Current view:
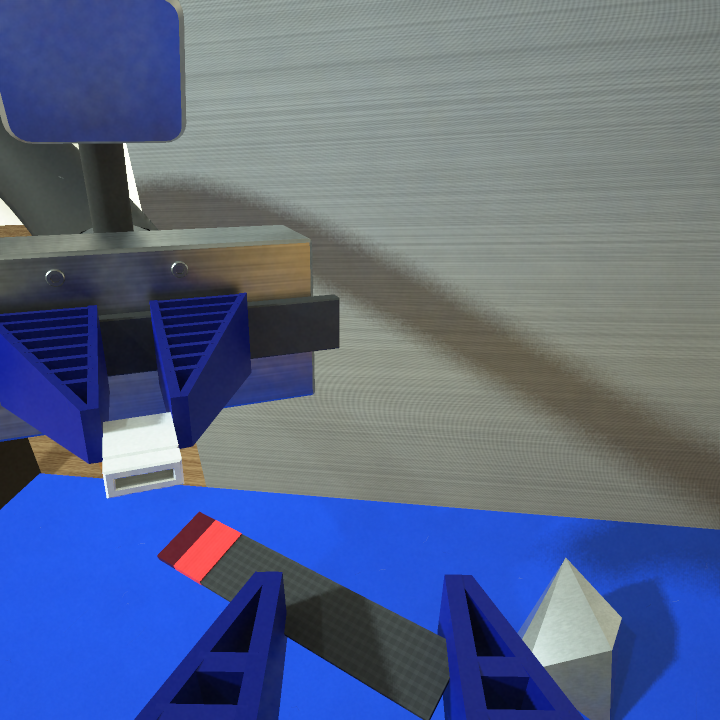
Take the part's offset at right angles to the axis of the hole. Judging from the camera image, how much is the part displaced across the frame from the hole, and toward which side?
4.3 mm toward the right
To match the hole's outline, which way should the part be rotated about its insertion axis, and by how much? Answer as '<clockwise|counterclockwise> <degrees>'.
clockwise 20
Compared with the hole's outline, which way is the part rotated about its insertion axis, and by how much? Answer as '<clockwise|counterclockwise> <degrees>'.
counterclockwise 20
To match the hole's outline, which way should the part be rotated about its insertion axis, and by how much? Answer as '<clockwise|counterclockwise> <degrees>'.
clockwise 20
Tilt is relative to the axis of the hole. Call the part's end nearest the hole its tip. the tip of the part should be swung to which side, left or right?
right
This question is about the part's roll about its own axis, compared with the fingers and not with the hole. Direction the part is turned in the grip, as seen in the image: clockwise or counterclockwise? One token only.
counterclockwise
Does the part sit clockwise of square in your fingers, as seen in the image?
No
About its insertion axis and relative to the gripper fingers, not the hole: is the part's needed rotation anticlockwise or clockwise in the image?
clockwise
